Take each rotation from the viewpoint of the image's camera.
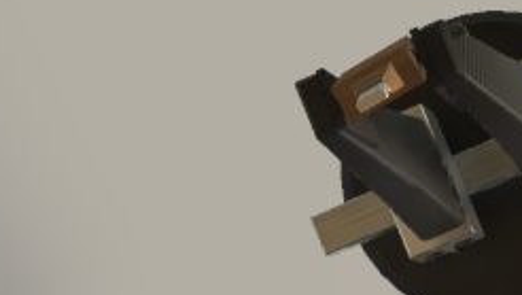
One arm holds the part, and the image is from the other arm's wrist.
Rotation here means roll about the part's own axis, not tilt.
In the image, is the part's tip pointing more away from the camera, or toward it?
Toward
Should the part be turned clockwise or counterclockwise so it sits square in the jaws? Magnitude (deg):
7 degrees clockwise
